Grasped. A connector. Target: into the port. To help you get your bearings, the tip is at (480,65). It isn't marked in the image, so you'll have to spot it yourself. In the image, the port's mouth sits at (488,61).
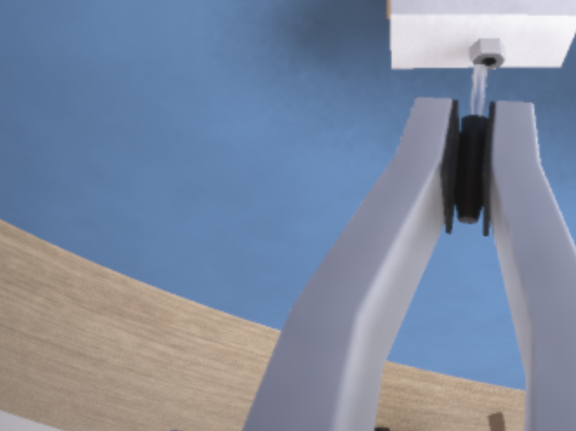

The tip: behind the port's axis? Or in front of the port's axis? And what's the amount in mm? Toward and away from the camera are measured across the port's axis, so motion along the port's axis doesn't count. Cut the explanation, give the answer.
0 mm
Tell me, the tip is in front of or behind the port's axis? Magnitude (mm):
0 mm
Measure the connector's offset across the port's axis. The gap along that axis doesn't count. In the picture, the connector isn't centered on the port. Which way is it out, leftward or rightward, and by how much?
Leftward, 2 mm
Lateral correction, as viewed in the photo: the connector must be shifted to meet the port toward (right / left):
Right
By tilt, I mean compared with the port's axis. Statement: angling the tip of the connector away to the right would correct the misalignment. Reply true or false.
false
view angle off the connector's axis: 58.0 degrees
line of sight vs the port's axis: 56.8 degrees
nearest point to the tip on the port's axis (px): (489,65)
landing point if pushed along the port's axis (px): (480,62)
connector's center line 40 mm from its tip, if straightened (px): (494,196)
